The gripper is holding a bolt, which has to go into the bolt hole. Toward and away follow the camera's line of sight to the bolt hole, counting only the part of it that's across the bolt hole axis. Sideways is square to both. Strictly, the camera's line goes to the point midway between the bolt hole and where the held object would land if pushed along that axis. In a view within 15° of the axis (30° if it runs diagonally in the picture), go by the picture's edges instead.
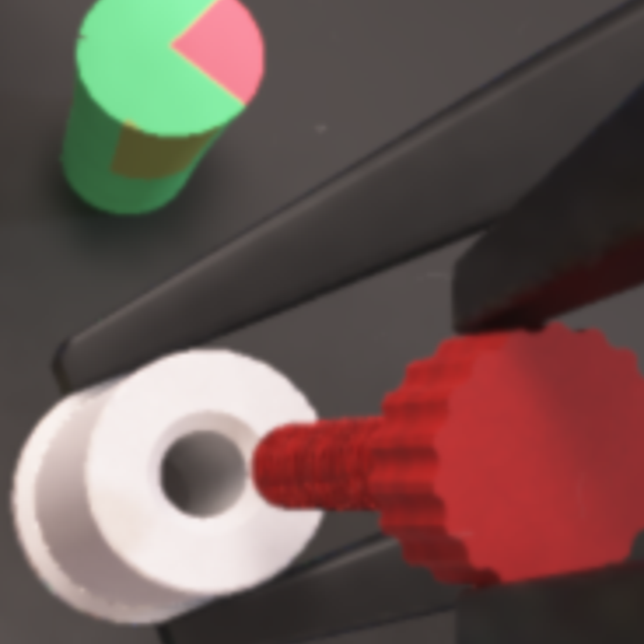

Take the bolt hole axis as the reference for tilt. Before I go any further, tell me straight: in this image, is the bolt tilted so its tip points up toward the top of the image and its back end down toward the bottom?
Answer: Yes
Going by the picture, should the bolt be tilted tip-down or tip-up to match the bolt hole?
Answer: tip-down
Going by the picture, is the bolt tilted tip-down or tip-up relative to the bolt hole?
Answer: tip-up
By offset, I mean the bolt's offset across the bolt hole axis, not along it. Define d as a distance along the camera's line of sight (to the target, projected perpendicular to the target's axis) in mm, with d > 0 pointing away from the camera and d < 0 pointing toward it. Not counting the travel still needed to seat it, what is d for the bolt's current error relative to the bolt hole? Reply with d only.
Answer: 3
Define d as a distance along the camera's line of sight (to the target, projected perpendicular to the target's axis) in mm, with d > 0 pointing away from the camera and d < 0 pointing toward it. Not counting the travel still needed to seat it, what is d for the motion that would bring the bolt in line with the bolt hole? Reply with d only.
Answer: -3
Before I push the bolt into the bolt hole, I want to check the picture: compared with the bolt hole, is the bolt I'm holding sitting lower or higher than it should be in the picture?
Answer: lower
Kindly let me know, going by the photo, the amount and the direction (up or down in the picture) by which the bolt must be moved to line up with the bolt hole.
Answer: Up, 2 mm
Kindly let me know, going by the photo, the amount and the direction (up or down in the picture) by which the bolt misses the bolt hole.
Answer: Down, 2 mm
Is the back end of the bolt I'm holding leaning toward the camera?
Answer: No.
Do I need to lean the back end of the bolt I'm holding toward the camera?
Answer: Yes.
